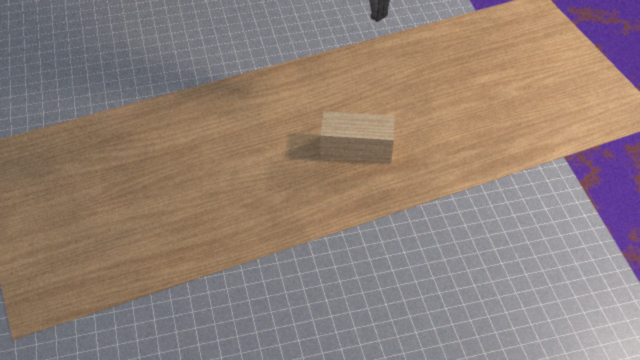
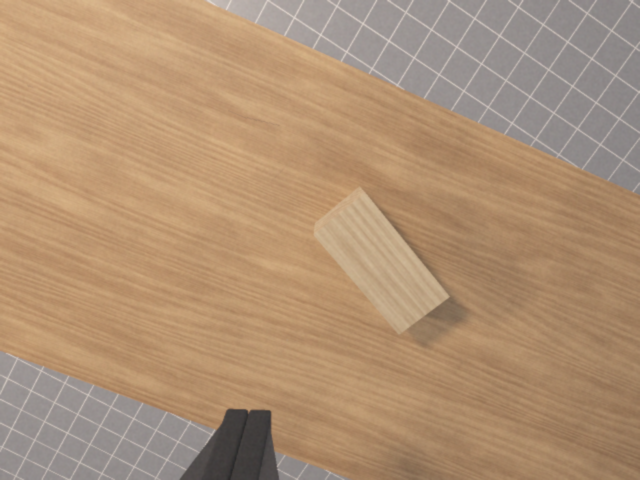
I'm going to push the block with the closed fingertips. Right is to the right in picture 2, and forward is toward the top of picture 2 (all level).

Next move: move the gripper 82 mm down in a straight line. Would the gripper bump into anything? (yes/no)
no
